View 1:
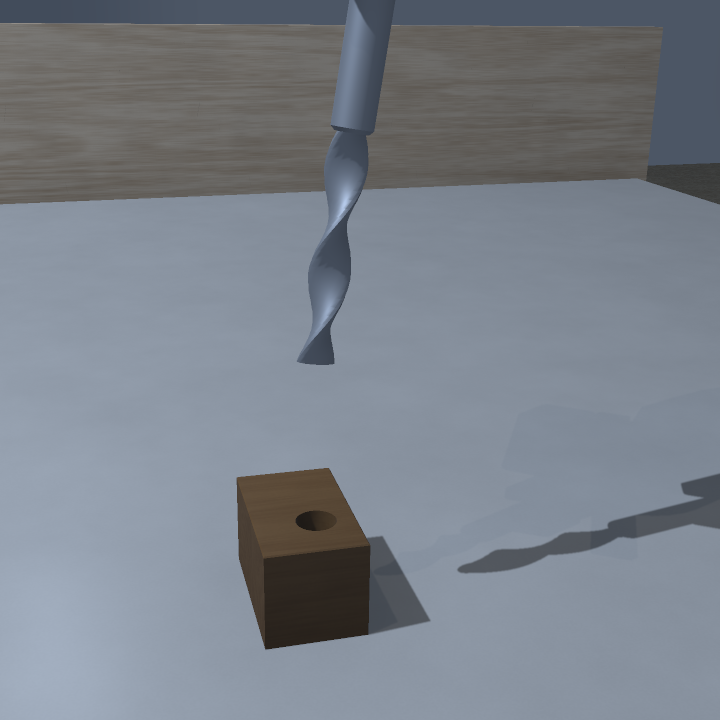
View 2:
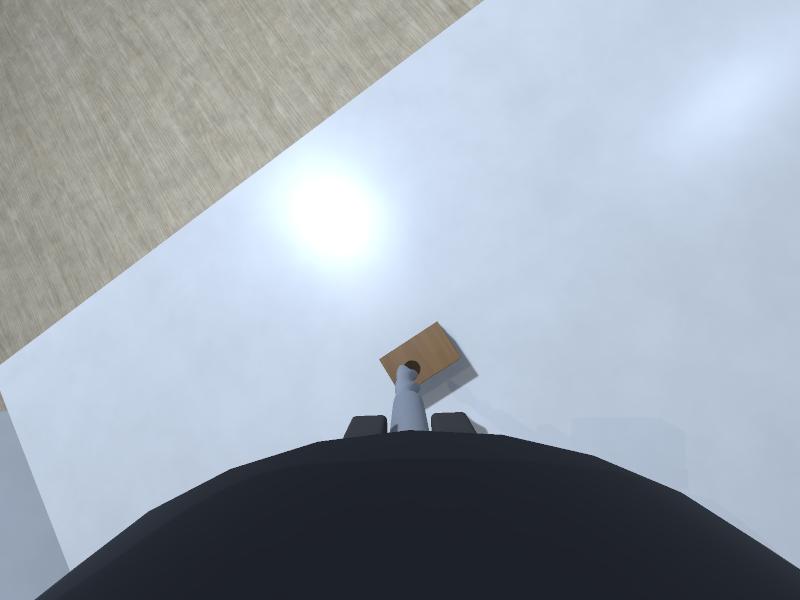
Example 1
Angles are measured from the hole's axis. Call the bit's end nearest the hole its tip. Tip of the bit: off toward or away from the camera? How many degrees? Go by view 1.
Toward, 5.6°
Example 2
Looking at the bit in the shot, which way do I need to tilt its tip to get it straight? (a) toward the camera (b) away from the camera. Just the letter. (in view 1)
b
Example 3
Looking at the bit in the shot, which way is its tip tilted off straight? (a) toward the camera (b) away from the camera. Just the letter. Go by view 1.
a
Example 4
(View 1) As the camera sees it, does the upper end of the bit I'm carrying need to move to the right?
No
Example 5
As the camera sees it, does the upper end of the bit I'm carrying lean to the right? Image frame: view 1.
Yes
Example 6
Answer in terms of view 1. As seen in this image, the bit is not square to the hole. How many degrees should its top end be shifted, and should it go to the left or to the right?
8.5 degrees, to the left
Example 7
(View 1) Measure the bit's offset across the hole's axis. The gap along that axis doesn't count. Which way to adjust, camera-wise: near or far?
Near.
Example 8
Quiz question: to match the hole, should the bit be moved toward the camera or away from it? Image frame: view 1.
Toward it
